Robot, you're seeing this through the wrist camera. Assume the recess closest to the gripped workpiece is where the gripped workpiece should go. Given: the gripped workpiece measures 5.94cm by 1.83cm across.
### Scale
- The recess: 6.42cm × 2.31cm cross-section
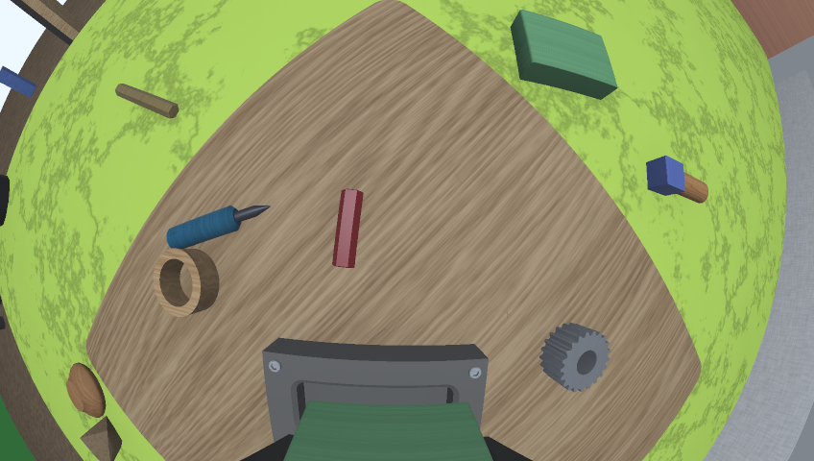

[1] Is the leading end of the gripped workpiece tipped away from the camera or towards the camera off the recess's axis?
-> Towards
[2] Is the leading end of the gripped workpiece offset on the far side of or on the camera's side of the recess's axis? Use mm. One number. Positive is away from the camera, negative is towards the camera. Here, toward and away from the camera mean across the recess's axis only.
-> -1.6
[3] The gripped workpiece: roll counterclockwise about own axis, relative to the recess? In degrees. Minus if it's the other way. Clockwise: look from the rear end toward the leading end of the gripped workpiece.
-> 1
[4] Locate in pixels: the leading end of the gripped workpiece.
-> (388, 422)
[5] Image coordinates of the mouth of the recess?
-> (374, 413)
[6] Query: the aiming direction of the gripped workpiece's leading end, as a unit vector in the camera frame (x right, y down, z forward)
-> [-0.05, -0.05, 1.00]
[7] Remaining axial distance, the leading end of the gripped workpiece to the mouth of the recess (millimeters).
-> 9.3 mm
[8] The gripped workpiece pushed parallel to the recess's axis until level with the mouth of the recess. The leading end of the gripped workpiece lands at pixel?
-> (388, 410)
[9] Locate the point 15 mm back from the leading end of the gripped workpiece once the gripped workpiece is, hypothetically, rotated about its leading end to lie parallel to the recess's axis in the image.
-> (389, 446)
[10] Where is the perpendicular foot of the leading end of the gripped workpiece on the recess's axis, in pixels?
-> (373, 425)
